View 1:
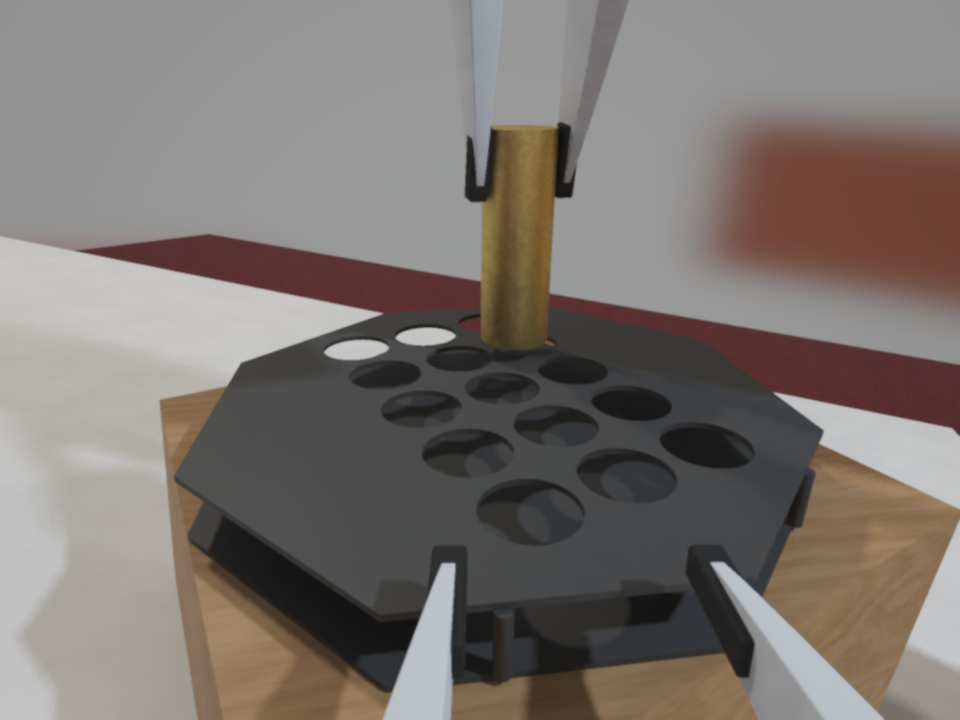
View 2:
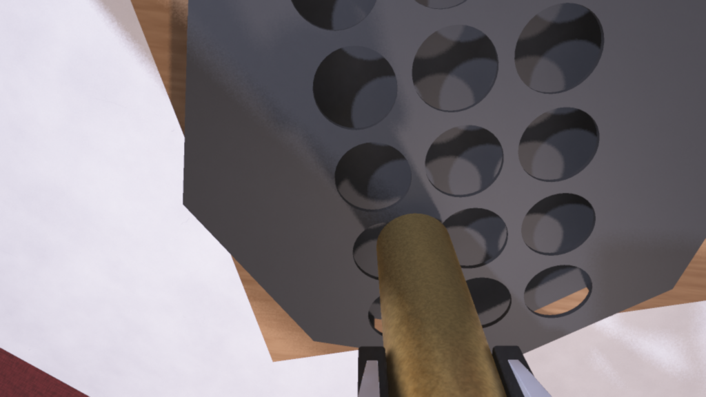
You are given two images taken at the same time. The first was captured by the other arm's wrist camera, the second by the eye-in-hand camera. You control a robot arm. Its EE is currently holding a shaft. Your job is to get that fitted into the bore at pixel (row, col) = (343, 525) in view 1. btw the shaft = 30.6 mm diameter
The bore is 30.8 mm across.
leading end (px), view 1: [513, 336]
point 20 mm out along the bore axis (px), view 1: [526, 304]
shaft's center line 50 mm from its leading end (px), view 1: [517, 228]
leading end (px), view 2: [413, 246]
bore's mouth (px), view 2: [388, 252]
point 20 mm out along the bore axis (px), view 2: [390, 281]
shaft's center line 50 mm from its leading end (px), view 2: [430, 329]
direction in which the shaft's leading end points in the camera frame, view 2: [-0.01, -0.44, 0.90]
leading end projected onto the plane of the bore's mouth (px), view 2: [411, 235]
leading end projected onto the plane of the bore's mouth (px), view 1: [513, 352]
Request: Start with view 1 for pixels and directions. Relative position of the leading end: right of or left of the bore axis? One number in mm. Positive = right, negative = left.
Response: -5.7
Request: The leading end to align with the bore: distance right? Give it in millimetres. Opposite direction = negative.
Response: 5.7
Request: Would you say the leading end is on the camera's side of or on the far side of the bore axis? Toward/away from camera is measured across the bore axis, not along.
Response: camera's side
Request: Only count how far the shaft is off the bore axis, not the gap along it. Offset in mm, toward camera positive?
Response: 11.8 mm
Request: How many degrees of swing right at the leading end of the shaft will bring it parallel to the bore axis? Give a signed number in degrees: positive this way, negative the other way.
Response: 0.3
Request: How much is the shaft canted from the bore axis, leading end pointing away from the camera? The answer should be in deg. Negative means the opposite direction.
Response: 2.2
